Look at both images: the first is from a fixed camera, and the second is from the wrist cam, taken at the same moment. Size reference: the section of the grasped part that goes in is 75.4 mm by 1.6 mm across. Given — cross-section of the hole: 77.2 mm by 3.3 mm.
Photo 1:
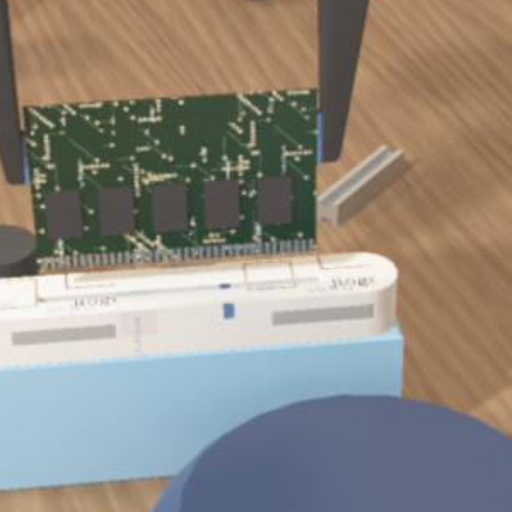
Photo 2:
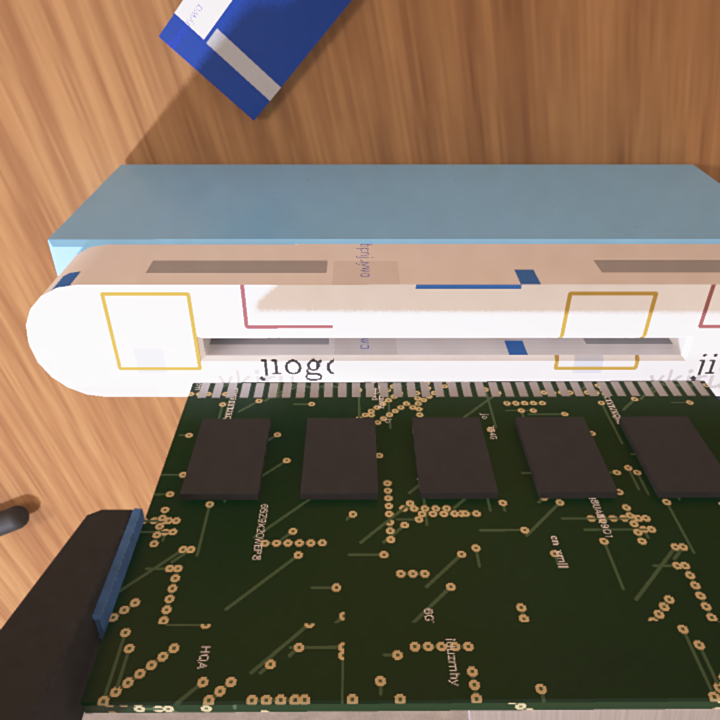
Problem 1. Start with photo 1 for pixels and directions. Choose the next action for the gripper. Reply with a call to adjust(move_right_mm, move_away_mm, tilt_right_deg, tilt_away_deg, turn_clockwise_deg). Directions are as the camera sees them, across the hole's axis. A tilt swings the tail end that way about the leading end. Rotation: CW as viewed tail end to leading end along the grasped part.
adjust(0.4, 0.4, 0, 0, 0)
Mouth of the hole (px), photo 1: (180, 287)
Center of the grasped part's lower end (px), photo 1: (178, 259)
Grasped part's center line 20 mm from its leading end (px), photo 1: (175, 195)
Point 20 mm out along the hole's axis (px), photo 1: (177, 224)
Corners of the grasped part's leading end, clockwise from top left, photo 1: (44, 267), (309, 248), (310, 251), (44, 270)
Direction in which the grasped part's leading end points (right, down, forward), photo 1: [0.02, 0.83, 0.55]
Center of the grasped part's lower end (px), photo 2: (448, 385)
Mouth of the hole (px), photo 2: (444, 348)
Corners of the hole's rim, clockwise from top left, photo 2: (201, 340), (688, 339), (682, 357), (204, 357)
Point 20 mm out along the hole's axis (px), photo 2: (460, 428)
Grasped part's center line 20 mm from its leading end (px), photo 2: (467, 479)
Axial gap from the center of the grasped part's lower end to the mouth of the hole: 9.4 mm
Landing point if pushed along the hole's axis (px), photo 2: (441, 350)
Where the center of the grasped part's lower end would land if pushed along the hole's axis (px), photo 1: (179, 288)
